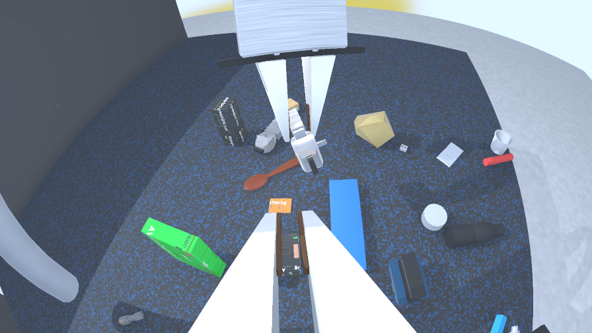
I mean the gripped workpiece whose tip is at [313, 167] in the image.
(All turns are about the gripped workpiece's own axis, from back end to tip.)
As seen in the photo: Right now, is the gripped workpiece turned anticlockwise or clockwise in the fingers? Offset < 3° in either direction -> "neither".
anticlockwise
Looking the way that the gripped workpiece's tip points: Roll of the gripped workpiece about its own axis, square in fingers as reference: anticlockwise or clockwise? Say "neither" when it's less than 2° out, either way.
clockwise
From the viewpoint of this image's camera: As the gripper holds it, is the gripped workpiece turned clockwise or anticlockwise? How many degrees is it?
anticlockwise, 18°
